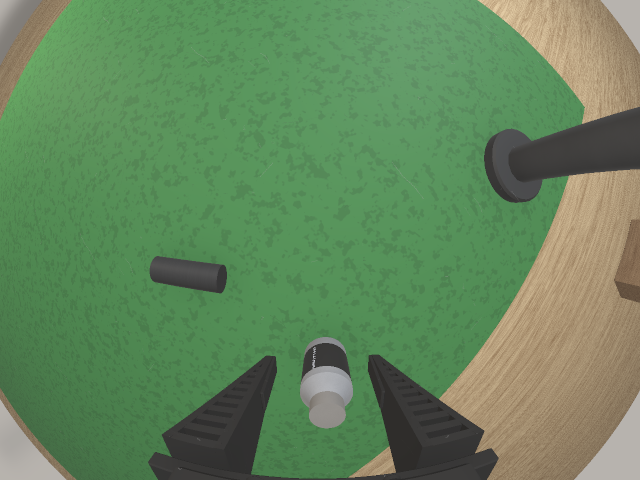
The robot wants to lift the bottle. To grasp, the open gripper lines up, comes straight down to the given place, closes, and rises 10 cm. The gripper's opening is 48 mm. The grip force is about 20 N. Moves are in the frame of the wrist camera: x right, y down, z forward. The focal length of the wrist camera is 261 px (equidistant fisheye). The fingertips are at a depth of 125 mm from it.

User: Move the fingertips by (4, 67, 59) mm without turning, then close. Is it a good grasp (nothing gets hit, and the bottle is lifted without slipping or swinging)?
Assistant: Yes
